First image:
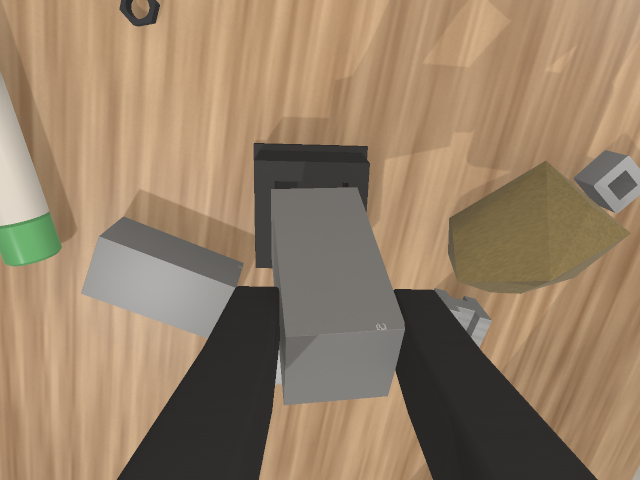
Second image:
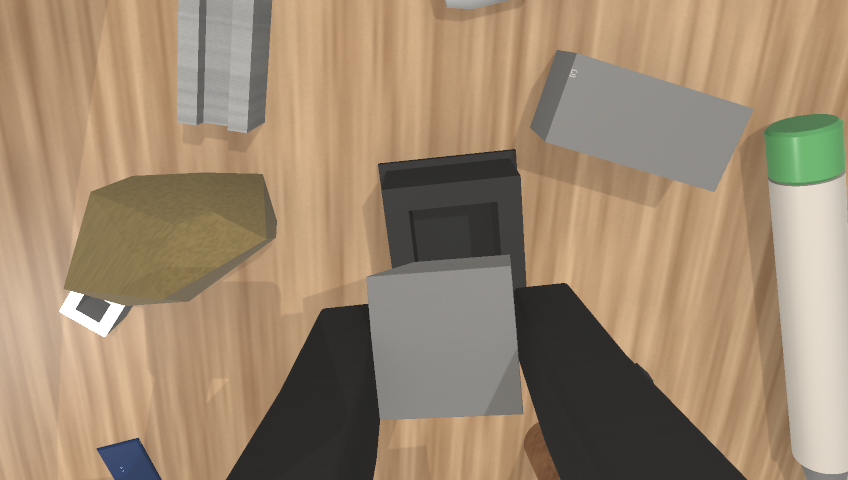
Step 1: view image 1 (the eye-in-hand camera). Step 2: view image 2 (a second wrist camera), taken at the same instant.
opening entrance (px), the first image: (310, 217)
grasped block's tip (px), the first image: (312, 222)
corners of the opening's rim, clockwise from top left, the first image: (274, 181), (348, 182), (345, 251), (274, 250)
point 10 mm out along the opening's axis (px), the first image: (311, 227)
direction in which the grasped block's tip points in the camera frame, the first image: [-0.13, -0.64, 0.76]
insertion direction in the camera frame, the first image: [-0.04, -0.34, 0.94]
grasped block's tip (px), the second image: (465, 306)
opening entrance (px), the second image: (456, 247)
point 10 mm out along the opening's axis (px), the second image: (459, 262)
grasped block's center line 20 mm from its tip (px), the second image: (458, 319)
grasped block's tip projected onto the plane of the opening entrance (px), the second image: (459, 267)
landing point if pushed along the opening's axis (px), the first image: (310, 200)

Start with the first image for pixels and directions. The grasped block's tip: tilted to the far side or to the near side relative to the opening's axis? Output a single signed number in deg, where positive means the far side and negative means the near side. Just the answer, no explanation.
-20.7

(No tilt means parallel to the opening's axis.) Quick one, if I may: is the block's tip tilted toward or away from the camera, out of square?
Toward

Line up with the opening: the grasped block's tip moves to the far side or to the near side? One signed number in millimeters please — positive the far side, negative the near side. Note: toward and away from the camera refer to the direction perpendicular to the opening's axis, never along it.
5

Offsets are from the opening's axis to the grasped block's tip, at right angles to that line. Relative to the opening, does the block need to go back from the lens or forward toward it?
Back from the lens, 5 mm.

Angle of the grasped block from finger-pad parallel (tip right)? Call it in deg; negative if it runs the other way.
-7.0

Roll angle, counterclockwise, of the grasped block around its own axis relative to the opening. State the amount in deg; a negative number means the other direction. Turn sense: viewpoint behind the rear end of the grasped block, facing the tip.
0.0

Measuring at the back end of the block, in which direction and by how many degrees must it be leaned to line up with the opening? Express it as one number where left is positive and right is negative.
+4.1°

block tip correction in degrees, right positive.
4.1
